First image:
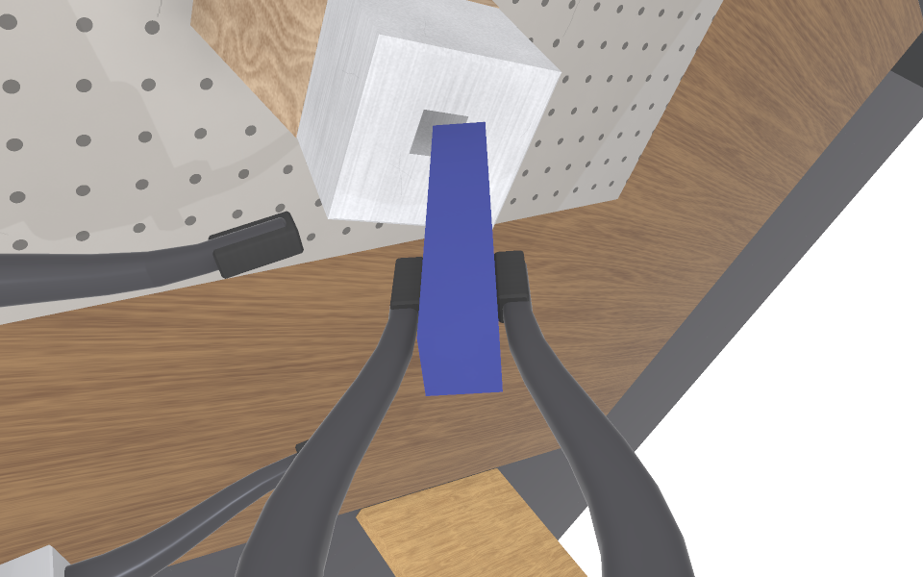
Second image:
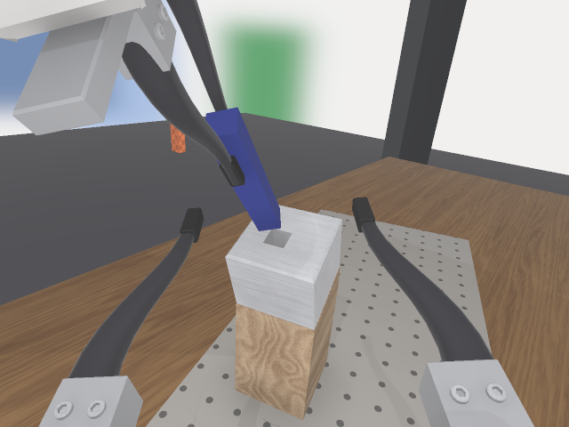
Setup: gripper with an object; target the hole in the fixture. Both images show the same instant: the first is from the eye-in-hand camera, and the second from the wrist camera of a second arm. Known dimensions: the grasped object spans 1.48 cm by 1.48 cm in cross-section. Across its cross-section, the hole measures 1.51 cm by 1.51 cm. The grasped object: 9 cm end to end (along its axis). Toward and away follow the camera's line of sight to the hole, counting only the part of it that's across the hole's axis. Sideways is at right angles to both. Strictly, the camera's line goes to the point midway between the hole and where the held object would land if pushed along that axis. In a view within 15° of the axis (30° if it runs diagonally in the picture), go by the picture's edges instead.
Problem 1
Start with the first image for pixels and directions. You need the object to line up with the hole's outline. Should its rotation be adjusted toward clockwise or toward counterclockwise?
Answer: It should be adjusted toward clockwise.
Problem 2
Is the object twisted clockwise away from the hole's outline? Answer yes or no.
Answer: No
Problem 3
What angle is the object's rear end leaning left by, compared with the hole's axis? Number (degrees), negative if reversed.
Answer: 15
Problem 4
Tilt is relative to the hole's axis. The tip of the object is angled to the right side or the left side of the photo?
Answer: It is angled to the right side.
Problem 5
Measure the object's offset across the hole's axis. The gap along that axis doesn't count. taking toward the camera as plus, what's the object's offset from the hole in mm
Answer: +3 mm
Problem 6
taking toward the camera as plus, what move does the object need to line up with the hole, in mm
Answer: -3 mm
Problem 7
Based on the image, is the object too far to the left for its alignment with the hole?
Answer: No
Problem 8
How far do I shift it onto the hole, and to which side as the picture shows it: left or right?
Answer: 3 mm to the left
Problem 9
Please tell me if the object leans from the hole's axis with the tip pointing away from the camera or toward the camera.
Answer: away
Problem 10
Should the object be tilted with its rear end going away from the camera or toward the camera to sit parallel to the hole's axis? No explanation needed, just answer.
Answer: away
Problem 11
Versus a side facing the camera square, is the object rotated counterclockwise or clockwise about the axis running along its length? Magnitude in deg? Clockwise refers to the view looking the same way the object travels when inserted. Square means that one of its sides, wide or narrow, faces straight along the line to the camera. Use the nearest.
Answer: counterclockwise, 4°
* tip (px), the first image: (461, 147)
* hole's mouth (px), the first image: (438, 135)
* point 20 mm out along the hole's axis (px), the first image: (461, 170)
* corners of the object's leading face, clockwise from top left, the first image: (432, 125), (485, 121), (488, 168), (437, 172)
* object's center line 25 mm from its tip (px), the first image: (461, 190)
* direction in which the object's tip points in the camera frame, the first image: [0.00, -0.59, 0.80]
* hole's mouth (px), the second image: (277, 237)
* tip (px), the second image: (269, 219)
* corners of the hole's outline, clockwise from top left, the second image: (272, 228), (292, 233), (283, 248), (262, 242)
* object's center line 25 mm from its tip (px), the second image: (259, 200)
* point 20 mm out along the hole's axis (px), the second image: (275, 215)
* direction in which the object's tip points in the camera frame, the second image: [0.21, 0.47, 0.86]
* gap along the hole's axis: 15 mm
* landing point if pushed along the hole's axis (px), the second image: (271, 236)
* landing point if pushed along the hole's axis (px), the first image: (443, 121)
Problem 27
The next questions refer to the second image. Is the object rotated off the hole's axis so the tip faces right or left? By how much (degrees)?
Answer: right, 10°
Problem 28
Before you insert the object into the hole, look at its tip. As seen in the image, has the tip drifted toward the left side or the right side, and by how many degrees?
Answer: The right side, 10 degrees
